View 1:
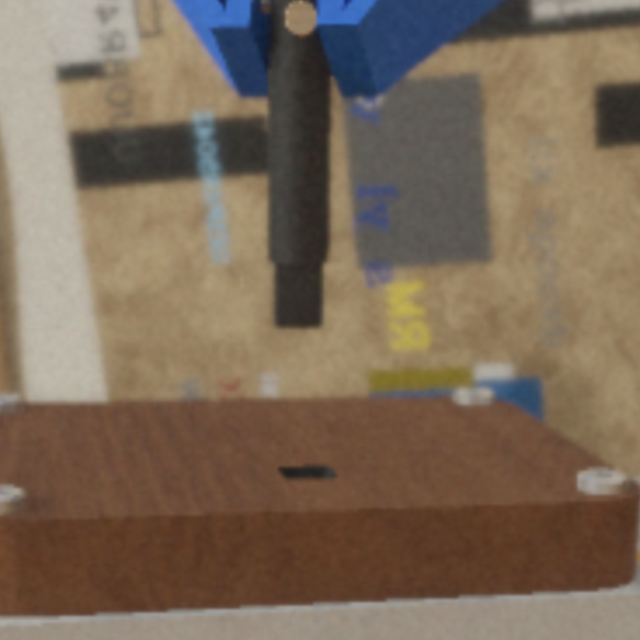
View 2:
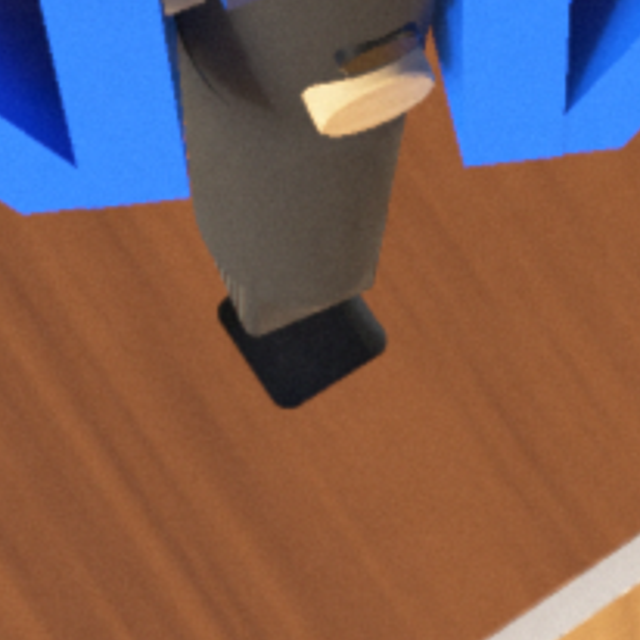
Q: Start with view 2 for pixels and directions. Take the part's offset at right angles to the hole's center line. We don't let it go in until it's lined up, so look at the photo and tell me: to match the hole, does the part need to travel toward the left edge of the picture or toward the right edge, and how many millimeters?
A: Toward the right edge, 0.9 mm
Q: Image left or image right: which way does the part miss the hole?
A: Image left
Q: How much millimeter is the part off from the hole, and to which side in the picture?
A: 0.9 mm to the left
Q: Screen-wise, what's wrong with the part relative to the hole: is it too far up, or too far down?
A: It's too far down on the screen.
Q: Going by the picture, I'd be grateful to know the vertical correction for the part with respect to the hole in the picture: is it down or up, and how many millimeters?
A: Up, 1.1 mm
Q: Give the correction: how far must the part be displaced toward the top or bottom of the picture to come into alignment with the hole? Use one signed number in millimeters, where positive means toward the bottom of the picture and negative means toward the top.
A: -1.1 mm
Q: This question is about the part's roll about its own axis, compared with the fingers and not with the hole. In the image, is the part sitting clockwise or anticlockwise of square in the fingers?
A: anticlockwise
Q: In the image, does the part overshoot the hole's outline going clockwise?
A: Yes.
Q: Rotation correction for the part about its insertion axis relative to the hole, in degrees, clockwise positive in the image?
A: -9
